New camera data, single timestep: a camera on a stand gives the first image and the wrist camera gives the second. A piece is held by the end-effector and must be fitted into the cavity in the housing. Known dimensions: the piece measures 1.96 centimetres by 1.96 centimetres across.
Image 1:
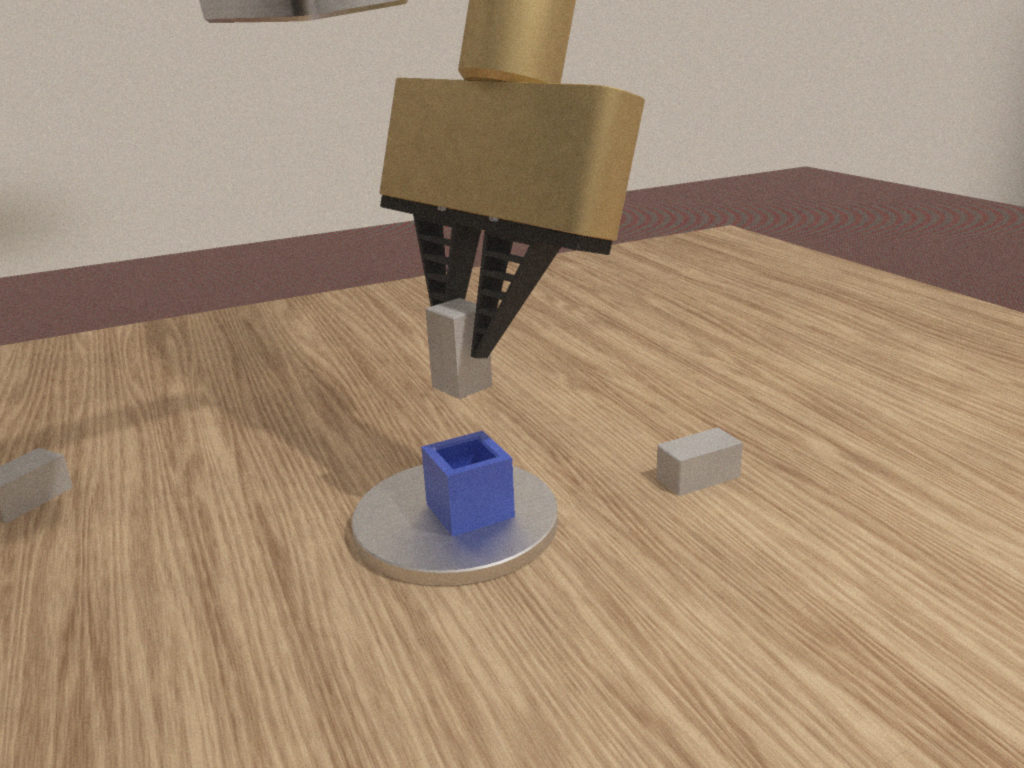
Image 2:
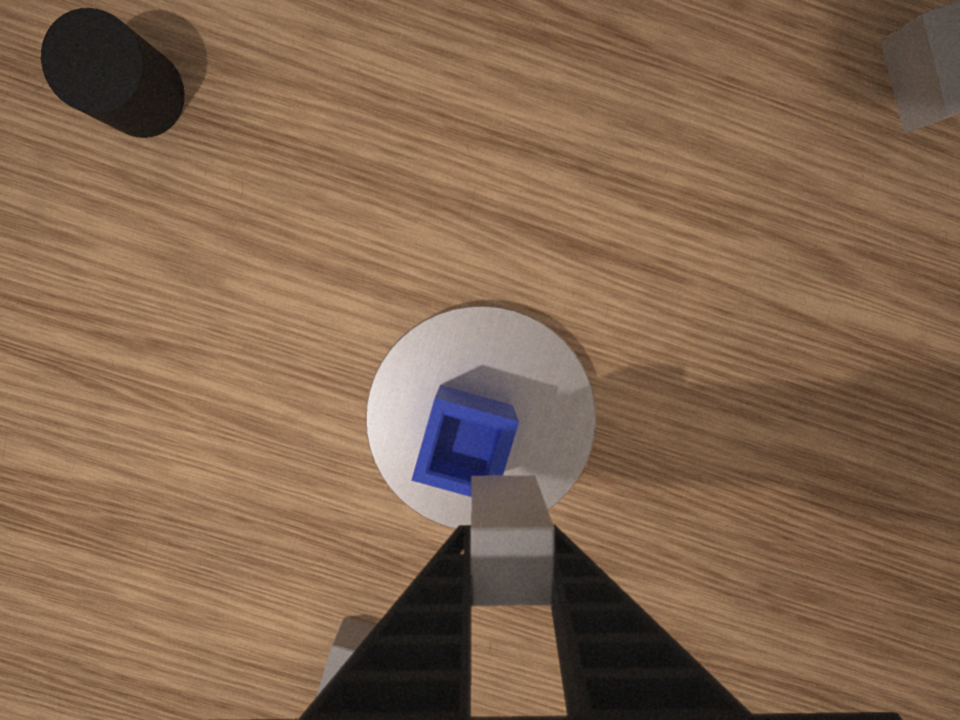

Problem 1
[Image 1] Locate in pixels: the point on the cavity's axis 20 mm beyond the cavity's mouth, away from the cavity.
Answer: (463, 412)
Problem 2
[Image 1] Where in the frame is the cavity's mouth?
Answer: (465, 452)
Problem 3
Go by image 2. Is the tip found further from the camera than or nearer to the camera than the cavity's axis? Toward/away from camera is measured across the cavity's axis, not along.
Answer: further
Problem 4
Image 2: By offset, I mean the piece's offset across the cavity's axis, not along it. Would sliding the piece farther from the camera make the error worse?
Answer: Yes
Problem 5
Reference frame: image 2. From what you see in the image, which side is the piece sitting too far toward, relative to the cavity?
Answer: The right
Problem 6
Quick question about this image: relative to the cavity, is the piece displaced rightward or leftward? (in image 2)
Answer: It's displaced rightward.
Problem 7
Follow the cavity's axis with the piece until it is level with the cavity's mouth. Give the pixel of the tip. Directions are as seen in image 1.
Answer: (465, 435)
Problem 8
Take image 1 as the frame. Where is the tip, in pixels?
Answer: (462, 387)
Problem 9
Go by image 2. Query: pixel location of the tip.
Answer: (503, 505)
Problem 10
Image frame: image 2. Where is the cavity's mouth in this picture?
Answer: (464, 451)
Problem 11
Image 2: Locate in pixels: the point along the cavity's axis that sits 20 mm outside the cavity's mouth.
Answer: (463, 469)
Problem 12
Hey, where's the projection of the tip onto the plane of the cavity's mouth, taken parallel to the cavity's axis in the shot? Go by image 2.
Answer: (499, 478)
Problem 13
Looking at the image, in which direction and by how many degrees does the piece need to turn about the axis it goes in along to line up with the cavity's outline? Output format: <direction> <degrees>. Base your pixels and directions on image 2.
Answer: clockwise 16
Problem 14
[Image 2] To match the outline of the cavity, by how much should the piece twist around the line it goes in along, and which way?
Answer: Clockwise, 16°.
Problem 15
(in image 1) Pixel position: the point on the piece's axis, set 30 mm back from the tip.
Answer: (457, 325)
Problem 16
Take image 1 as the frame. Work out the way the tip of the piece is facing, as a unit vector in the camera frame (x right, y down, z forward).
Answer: [0.04, 0.91, 0.40]
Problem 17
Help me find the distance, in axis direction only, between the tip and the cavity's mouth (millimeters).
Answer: 25 mm
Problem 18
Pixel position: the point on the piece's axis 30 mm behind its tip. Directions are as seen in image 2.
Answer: (510, 551)
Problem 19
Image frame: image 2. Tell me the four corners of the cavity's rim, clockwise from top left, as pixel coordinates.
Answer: (444, 415), (501, 431), (485, 486), (428, 471)
